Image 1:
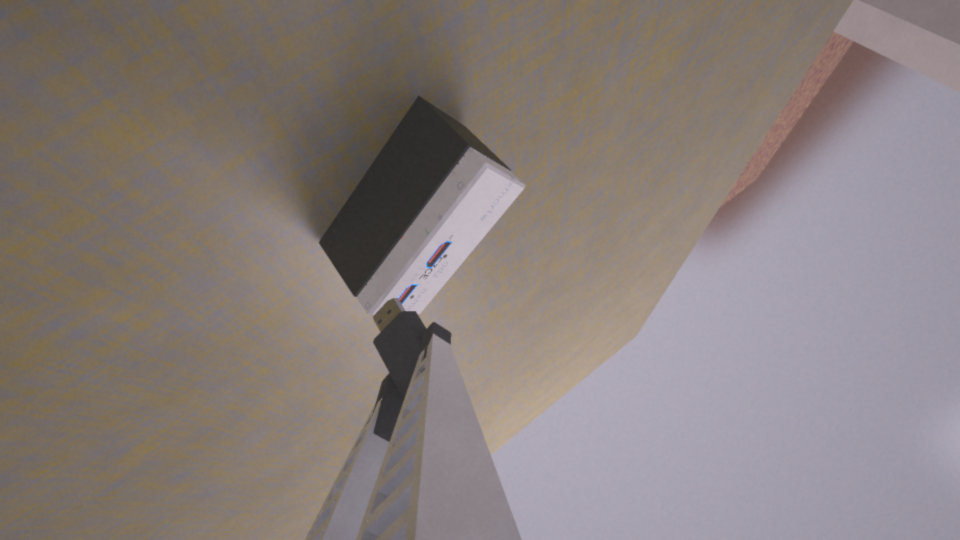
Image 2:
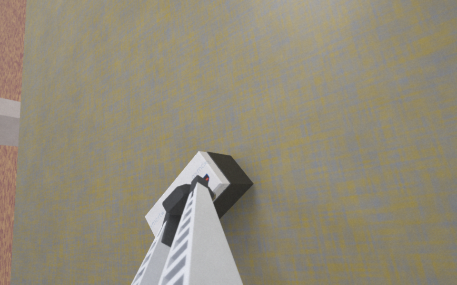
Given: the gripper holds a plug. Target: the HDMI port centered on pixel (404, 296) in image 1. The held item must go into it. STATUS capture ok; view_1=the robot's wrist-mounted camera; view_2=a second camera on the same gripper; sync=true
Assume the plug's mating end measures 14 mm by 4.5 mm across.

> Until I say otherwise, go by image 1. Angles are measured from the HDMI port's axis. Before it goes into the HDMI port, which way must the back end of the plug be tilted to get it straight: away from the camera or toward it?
The back end must be tilted 3° toward the camera.

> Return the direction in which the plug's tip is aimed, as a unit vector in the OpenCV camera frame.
[-0.54, -0.75, 0.39]

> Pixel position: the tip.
(383, 308)

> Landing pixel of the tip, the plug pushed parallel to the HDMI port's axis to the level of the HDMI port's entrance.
(375, 296)

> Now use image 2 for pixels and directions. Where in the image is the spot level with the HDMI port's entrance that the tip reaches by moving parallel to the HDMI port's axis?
(215, 200)

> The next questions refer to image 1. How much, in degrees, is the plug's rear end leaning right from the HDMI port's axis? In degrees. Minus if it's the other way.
-4

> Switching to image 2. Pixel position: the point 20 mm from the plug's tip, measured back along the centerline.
(192, 199)

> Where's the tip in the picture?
(209, 200)

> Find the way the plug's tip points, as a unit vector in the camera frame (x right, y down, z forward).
[0.50, 0.20, 0.84]

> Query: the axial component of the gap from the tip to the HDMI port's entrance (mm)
7.1

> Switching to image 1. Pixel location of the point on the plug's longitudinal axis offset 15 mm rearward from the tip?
(400, 338)

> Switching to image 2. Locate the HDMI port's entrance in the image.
(202, 183)

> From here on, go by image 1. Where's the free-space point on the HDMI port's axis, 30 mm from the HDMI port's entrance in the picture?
(440, 347)

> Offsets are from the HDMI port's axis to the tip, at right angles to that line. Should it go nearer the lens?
No

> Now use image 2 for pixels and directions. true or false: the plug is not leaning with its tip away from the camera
false

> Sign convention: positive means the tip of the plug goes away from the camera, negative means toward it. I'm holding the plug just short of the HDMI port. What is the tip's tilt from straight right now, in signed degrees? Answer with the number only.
4

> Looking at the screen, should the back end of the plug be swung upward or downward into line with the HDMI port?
downward

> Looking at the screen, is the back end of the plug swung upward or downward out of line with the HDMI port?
upward
